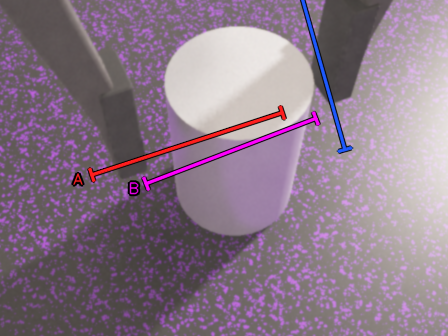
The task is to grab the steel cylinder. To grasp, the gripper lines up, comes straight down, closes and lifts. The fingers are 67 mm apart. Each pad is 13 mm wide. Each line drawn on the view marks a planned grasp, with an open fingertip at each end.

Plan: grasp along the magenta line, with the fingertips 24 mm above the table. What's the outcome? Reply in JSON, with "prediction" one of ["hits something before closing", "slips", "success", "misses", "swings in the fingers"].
{"prediction": "success"}
